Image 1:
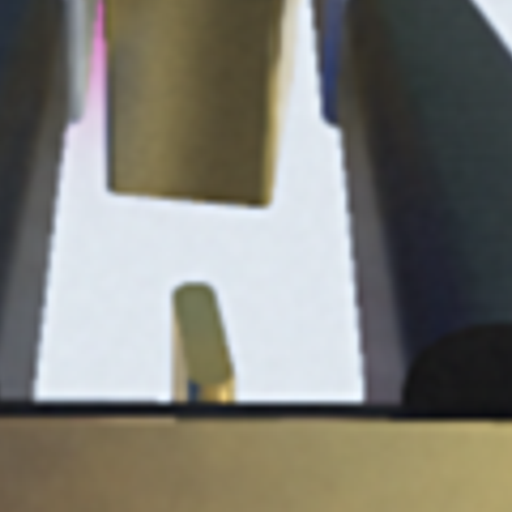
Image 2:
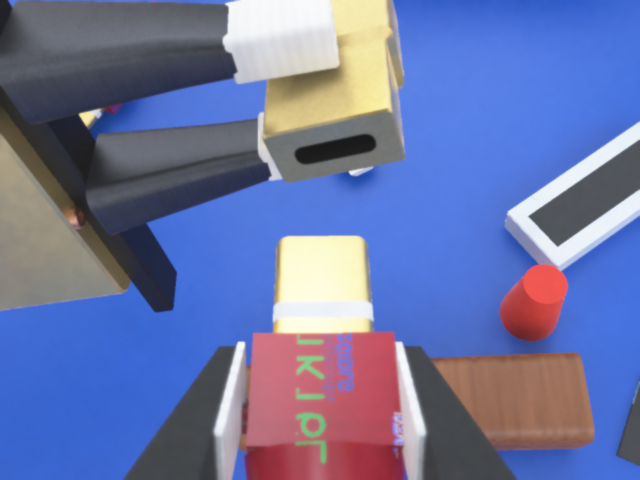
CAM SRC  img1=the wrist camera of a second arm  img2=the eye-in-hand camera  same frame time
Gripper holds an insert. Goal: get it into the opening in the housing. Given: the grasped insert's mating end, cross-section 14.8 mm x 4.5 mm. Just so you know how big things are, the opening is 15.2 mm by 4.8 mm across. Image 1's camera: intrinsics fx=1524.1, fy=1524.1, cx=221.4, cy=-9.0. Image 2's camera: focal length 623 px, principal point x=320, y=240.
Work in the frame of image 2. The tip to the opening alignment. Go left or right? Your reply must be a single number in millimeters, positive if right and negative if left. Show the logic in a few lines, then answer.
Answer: Tip at x=322, y=244, opening at x=335, y=149
Gap along the axis ≈ 20.9 mm
Pushed straight in, it lands at x=321, y=151
Its miss has a component of 13.2 px left
Scale that way ≈ 5.49 px/mm
Offset = 13.2 / 5.49 = 2.4 mm
Answer: +2.4
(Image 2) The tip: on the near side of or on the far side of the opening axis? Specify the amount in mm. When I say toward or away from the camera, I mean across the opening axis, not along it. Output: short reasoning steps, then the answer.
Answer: Image 2: tip at x=322, y=244, opening at x=335, y=149
Image 1: tip at x=202, y=331, opening at x=207, y=124
Let g be the gap along the axis, d the offset away from image 2's camera, and s the offset to the right in image 2
s ≈ -2.4 mm
In image 2 it looks 15.2 mm out along the axis: 0.71 g + 0.7 d + 0.01 s = 15.2
In image 1 it looks 0.0 mm across the axis (right is positive): -0.99 d - 0.15 s = 0.0
Solving: g = 21.1 mm, d = 0.4 mm
Answer: Far side, 0.4 mm
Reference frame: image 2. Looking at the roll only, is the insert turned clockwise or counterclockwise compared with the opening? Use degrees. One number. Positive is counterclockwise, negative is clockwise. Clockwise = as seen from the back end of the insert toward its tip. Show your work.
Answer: Across its tip, its midline runs from x=278, y=244 to x=365, y=243
Matched to the opening, that would run from x=281, y=251 to x=364, y=236
So it's rolled about 17° clockwise
Answer: -17
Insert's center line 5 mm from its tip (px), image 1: x=202, y=372
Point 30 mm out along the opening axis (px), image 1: x=201, y=388
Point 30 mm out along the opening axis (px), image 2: x=337, y=290
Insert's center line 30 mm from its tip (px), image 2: x=324, y=424
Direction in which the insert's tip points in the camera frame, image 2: [-0.01, -0.80, 0.60]
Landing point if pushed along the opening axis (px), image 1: x=207, y=140
